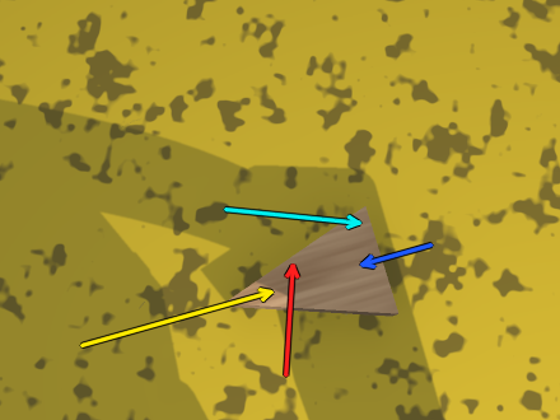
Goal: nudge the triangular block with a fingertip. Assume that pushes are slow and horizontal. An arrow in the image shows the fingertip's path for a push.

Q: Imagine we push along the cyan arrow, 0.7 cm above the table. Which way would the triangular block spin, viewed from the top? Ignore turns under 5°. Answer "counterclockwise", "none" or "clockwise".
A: clockwise

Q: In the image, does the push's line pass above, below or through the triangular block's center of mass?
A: Above it

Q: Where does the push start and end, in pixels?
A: From (226, 209) to (358, 222)
